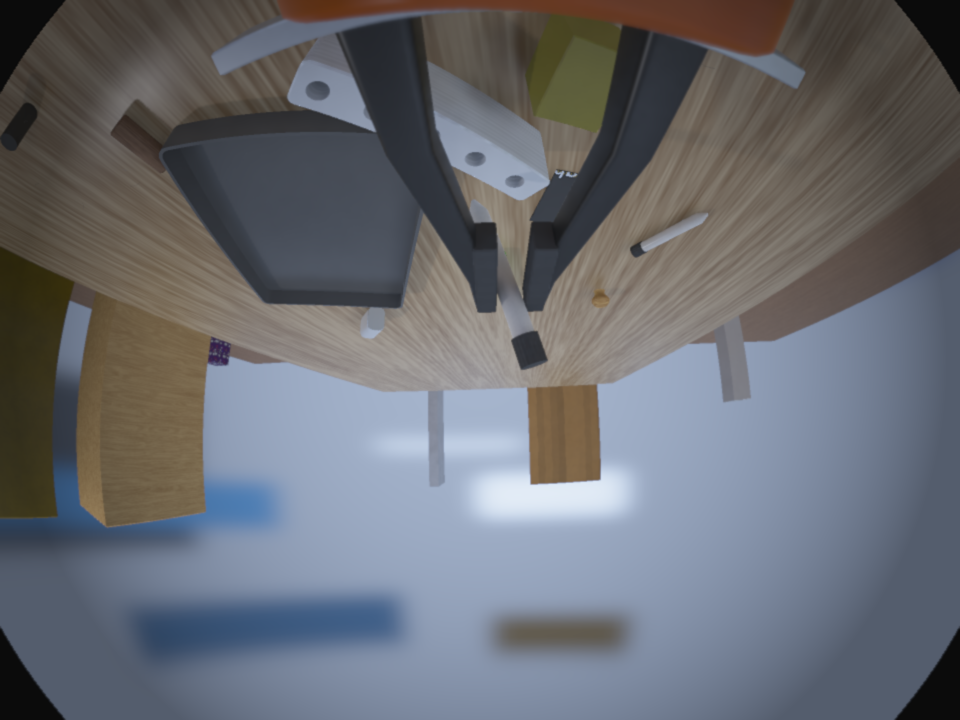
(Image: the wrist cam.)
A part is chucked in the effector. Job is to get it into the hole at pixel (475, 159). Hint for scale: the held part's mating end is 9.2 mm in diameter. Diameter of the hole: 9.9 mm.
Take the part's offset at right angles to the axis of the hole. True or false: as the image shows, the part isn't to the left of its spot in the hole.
False
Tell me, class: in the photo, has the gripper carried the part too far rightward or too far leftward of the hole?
It has carried it too far leftward.
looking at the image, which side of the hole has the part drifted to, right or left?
left
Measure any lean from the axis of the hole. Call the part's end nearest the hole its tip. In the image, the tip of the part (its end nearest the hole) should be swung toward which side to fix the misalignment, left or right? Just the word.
right
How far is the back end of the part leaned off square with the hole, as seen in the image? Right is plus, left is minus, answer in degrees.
16°
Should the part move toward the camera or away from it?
toward
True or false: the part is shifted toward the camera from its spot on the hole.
False
